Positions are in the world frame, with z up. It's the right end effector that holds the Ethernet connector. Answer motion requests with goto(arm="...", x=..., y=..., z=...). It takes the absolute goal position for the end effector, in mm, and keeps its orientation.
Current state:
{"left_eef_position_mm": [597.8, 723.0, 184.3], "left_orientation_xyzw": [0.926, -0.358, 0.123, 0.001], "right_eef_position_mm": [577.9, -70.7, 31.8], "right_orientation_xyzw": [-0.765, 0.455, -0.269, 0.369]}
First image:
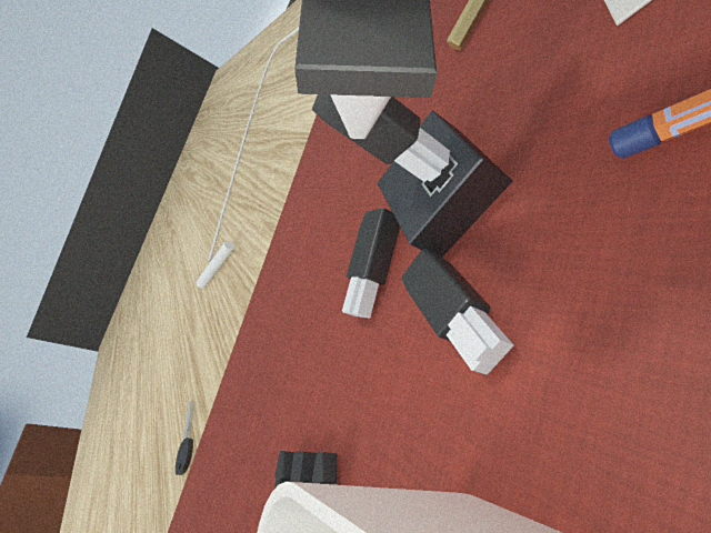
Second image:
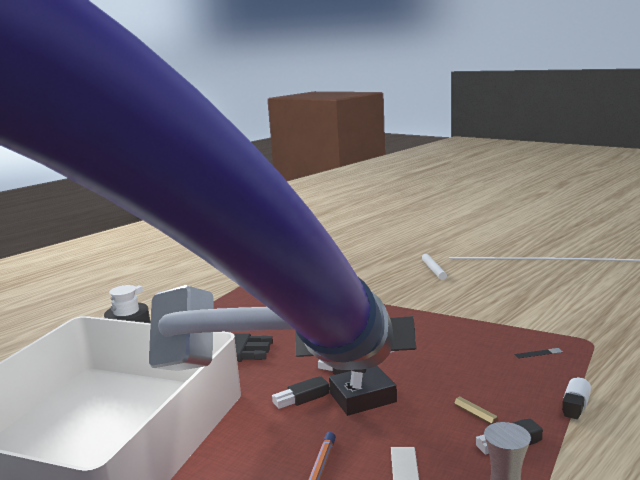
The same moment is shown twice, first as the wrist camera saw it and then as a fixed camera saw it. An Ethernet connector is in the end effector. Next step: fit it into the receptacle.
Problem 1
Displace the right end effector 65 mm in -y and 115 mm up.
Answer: goto(arm="right", x=577.9, y=-135.7, z=146.8)
